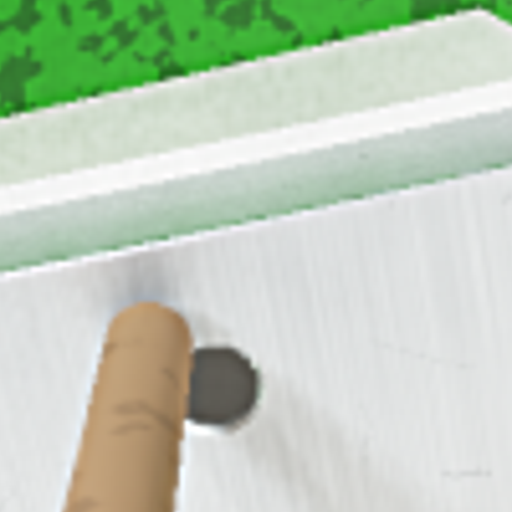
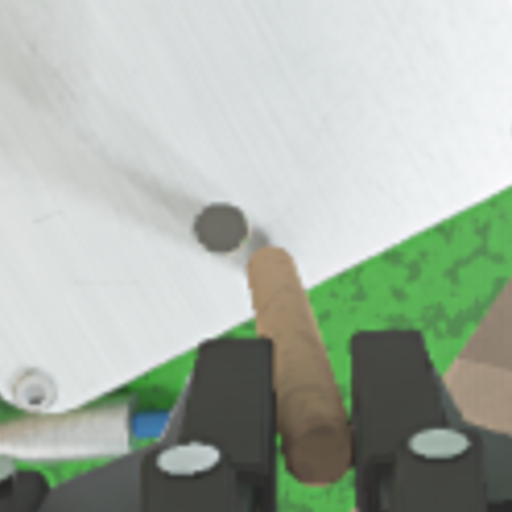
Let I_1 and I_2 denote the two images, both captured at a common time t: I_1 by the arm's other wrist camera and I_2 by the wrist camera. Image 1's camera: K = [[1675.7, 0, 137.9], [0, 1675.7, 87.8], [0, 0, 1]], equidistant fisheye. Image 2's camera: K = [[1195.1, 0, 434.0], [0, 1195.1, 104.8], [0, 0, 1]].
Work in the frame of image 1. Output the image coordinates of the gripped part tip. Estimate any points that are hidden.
(149, 340)
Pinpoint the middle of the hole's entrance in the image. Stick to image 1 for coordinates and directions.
(215, 390)
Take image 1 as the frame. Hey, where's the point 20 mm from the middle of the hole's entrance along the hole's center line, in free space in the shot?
(234, 496)
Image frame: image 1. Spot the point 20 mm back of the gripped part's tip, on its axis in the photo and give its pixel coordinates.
(131, 443)
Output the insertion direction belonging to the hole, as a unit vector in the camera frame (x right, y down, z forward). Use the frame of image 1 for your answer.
[-0.03, -0.23, 0.97]
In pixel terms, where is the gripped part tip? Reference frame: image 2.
(270, 268)
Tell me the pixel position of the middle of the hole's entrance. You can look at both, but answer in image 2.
(220, 230)
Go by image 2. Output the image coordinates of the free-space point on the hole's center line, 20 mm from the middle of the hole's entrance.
(210, 274)
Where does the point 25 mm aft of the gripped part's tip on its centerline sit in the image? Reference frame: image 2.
(286, 327)
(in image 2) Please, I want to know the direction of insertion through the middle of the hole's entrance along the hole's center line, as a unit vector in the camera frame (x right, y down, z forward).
[-0.11, -0.18, 0.98]
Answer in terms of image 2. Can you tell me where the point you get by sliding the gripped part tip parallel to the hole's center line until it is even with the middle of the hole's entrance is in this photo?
(271, 259)
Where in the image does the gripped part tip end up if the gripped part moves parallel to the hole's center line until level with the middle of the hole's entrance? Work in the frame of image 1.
(147, 321)
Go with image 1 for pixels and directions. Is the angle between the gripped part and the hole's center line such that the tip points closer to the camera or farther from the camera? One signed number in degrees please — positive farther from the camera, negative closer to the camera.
+1
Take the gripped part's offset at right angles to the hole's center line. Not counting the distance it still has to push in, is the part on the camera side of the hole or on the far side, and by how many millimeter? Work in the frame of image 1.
On the camera side, 7.2 mm.
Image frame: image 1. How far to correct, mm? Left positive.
-4.9 mm
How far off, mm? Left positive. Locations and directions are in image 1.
4.9 mm
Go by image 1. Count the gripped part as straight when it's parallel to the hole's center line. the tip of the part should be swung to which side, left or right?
left
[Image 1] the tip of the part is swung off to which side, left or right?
right
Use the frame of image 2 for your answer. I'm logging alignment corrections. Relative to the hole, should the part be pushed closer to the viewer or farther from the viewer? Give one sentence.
It should be pushed closer to the viewer.
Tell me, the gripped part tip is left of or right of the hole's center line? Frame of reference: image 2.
right
